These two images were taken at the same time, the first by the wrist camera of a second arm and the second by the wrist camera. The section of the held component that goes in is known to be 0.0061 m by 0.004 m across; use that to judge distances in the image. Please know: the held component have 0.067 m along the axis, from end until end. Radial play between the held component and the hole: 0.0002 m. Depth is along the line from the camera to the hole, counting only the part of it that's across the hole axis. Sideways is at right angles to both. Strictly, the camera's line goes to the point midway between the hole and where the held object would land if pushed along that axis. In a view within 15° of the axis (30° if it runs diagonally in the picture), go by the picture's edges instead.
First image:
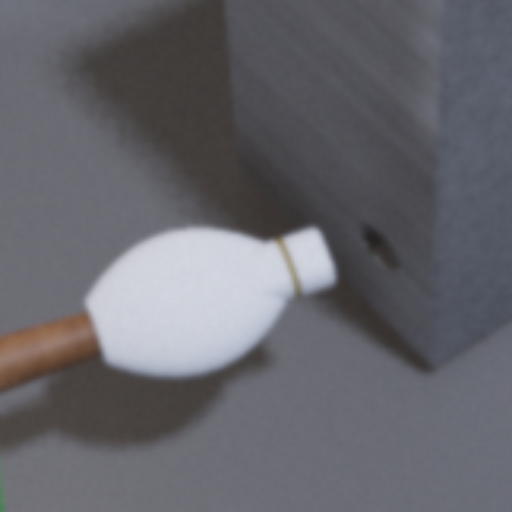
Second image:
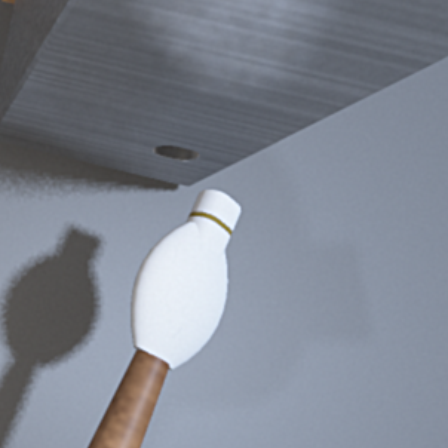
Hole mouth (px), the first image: [379, 248]
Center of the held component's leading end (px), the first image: [323, 256]
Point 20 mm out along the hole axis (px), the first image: [223, 344]
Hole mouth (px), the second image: [175, 153]
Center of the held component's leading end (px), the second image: [220, 201]
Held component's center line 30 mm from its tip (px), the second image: [132, 405]
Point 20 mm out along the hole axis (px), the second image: [158, 281]
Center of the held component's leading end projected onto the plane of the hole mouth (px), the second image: [227, 137]
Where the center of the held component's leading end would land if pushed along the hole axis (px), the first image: [397, 212]

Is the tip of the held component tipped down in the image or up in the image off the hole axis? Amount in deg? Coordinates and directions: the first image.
Down, 13 degrees

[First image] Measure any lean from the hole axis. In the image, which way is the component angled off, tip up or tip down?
Tip down

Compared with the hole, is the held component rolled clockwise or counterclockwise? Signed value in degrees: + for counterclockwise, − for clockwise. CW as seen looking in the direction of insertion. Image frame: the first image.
-22

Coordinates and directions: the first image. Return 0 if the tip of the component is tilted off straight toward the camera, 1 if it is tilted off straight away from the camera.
0

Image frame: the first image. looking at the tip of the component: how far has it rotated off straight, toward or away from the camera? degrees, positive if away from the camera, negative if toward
-8°

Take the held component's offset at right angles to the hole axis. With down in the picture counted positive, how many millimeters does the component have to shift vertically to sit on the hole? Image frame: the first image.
2.2 mm

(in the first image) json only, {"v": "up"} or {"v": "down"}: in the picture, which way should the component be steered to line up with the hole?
{"v": "down"}

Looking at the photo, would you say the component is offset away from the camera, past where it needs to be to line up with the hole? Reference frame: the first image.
No

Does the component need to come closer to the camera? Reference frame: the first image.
No.

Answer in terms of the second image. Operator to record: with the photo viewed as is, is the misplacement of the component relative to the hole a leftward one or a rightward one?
Rightward

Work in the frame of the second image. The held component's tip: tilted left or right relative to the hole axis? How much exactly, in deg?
Right, 13 degrees

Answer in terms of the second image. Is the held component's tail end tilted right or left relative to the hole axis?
Left
